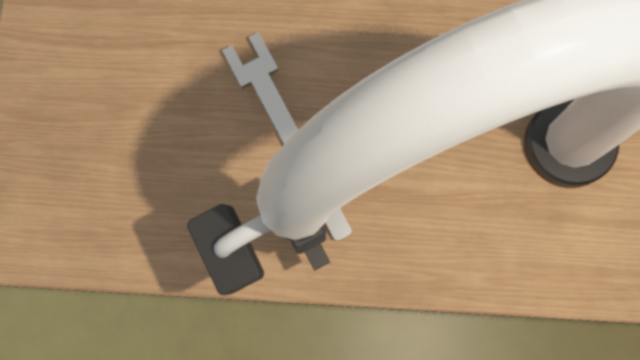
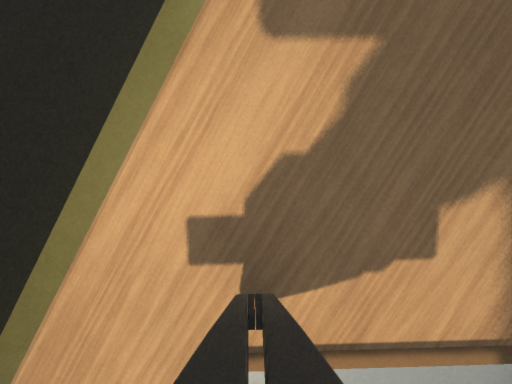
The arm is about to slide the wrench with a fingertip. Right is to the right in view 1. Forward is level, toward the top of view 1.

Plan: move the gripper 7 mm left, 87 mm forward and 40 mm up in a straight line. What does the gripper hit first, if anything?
Nothing
